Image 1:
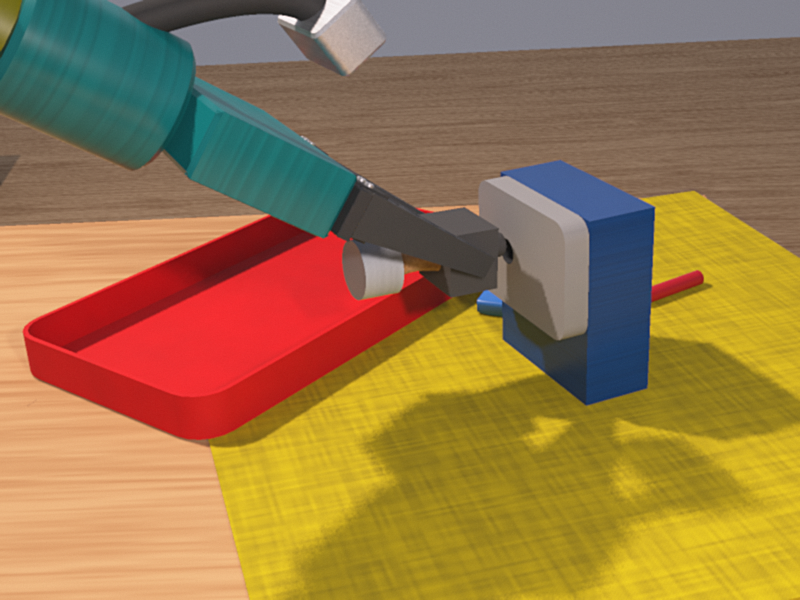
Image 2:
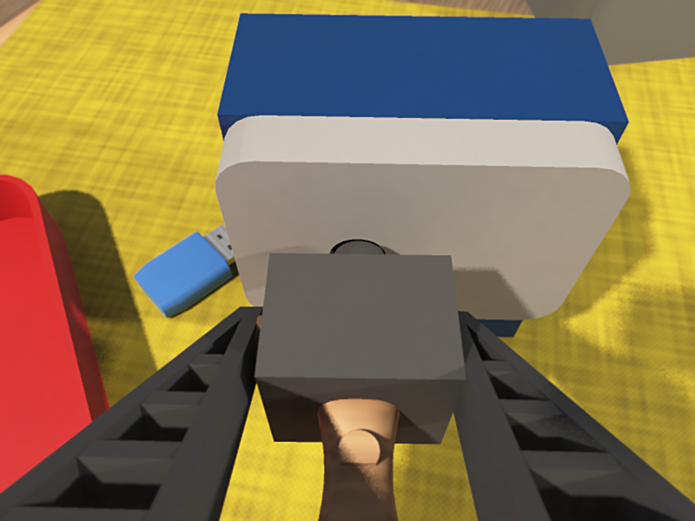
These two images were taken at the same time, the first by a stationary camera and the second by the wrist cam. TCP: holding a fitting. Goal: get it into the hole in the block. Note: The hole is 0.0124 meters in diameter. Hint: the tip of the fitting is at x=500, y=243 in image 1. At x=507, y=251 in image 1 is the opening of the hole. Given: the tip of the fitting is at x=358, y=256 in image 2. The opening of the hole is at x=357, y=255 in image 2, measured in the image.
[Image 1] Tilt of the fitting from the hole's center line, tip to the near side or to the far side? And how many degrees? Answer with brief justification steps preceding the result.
If it were straight, the fitting would be seen about 64° from end-on
It's seen about 62° from end-on
Its rear end leans 64 - 62 = 2° to the near side, so its tip points to the far side
Final answer: 2 deg to the far side

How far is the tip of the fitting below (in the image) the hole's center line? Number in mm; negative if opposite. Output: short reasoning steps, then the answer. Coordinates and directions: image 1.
Tip at x=500, y=243, hole at x=507, y=251
Gap along the axis ≈ 3.4 mm
Pushed straight in, it lands at x=507, y=242
Its miss has a component of 8.9 px toward the top of the picture
Scale that way ≈ 2.13 px/mm
Offset = 8.9 / 2.13 = 4.2 mm
Final answer: -4.2

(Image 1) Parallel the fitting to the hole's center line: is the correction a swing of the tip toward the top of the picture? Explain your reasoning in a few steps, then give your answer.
Tip at x=500, y=243
50 mm back along its center line: x=404, y=261
If it were straight, that would be at x=403, y=265
The difference has a component of 3.7 px toward the top of the picture
At about 2.22 px/mm, that's 3.7 / 2.22 = 1.7 mm
Its rear end leans asin(1.7 / 50) = 2° that way, so its tip points toward the bottom of the picture
Final answer: yes

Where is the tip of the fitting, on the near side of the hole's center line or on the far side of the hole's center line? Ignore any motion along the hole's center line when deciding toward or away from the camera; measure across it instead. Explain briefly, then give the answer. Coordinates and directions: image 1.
Image 1: tip at x=500, y=243, hole at x=507, y=251
Image 2: tip at x=358, y=256, hole at x=357, y=255
Let g be the gap along the axis, d the offset away from image 1's camera, and s the offset downward in image 1
s ≈ -4.2 mm
In image 1 it looks 2.0 mm out along the axis: 0.89 g + 0.45 d = 2.0
In image 2 it looks 0.3 mm across the axis (right is positive): -0.91 d + 0.42 s = 0.3
Solving: g = 3.4 mm, d = -2.3 mm
Final answer: near side
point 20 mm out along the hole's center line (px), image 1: x=469, y=259
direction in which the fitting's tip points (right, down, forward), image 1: [0.91, -0.18, 0.38]
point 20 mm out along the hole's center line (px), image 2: x=356, y=337
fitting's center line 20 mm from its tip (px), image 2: x=358, y=339
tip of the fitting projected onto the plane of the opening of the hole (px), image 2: x=359, y=243

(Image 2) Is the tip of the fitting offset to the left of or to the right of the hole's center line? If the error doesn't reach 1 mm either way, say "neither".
neither
